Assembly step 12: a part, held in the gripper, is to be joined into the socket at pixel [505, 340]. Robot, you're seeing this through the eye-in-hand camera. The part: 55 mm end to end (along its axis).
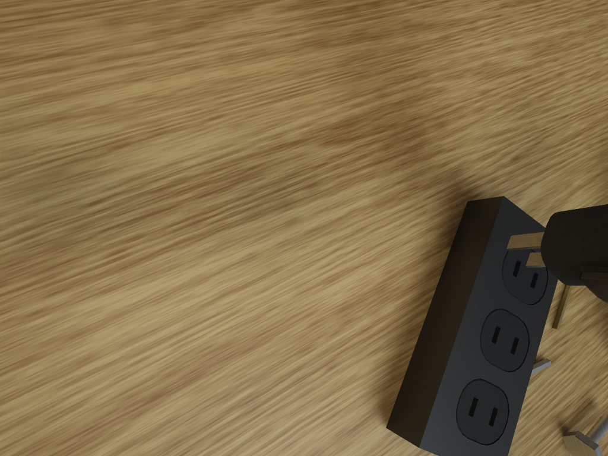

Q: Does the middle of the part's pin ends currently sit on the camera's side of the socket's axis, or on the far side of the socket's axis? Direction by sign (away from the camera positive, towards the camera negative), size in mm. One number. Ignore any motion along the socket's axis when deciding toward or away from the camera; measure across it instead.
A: -13.0
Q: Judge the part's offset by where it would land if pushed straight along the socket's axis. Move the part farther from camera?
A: Yes
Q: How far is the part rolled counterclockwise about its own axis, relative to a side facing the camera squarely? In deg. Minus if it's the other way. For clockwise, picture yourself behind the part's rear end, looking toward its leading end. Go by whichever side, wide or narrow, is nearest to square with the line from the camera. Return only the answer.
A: -36
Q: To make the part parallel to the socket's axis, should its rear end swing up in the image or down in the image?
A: Down
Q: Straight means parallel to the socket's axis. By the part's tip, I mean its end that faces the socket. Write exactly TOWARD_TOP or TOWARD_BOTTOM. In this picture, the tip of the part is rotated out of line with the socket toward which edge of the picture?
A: TOWARD_BOTTOM
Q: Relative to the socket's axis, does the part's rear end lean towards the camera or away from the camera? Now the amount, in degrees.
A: 1° away
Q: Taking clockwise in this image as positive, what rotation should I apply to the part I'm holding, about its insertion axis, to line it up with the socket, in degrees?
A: -6°
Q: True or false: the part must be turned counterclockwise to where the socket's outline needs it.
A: True
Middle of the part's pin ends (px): (518, 251)
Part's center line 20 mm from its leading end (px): (567, 248)
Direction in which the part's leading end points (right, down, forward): [-0.45, 0.12, 0.89]
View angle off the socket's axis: 51°
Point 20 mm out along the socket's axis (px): (548, 349)
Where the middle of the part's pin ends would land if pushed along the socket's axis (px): (488, 252)
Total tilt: 4°
